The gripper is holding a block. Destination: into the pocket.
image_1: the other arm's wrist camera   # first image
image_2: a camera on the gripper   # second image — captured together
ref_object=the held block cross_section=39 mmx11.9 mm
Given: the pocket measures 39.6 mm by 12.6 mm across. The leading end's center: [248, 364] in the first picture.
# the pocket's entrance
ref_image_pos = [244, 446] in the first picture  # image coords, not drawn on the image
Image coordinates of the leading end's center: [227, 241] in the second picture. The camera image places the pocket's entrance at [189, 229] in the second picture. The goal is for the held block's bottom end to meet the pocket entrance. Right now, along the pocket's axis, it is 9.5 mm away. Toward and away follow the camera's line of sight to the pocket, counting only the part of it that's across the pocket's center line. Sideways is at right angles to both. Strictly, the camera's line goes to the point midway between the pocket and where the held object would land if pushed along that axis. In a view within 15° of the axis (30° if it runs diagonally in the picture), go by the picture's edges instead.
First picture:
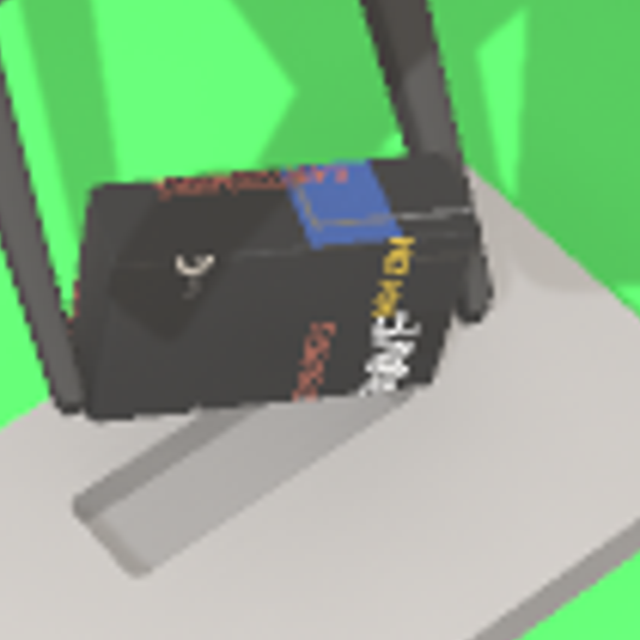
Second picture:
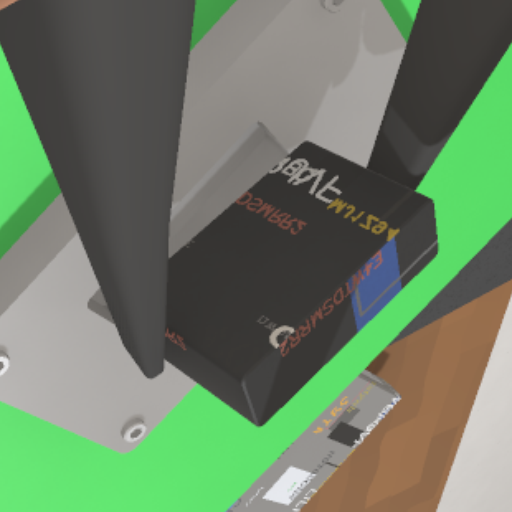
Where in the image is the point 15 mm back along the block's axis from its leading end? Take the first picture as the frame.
[271, 268]
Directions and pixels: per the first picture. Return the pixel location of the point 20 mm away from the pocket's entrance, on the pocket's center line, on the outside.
[244, 340]
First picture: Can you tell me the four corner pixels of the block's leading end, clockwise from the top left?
[60, 341], [400, 306], [436, 386], [87, 425]
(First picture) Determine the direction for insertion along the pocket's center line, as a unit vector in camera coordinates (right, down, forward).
[0.08, 0.64, 0.76]
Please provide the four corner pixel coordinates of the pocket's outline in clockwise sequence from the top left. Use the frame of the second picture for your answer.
[257, 117], [291, 155], [126, 331], [83, 305]
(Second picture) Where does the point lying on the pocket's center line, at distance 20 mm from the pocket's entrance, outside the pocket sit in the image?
[263, 304]
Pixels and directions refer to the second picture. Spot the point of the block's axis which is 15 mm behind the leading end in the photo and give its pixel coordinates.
[300, 283]
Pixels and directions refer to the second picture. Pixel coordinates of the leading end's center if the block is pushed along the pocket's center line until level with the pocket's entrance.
[193, 206]
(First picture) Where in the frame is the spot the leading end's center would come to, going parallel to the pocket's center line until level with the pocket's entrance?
[248, 413]
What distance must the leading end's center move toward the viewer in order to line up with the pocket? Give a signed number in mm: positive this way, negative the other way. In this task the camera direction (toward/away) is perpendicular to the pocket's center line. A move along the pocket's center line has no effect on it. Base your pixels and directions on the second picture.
-3.3
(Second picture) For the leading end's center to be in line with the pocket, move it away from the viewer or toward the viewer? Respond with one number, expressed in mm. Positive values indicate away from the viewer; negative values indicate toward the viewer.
3.3
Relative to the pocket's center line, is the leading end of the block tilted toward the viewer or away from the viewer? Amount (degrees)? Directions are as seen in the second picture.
1° away
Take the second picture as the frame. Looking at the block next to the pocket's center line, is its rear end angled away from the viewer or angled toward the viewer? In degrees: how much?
1° toward
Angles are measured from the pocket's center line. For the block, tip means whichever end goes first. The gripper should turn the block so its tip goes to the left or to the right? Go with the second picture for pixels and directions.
So the tip goes to the right.
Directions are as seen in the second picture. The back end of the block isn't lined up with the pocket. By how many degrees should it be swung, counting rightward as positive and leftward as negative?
-11°
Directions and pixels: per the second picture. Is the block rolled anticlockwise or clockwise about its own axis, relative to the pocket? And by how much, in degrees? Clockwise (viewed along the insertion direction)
23° clockwise
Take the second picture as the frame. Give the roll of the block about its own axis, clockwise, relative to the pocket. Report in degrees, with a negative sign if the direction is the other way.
23
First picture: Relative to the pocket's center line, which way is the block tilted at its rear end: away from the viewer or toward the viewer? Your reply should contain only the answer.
away
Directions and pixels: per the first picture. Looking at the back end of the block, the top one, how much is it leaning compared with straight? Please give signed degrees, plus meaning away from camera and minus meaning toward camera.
+7°
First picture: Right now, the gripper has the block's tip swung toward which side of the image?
Left
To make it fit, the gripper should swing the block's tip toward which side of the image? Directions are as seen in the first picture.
Right
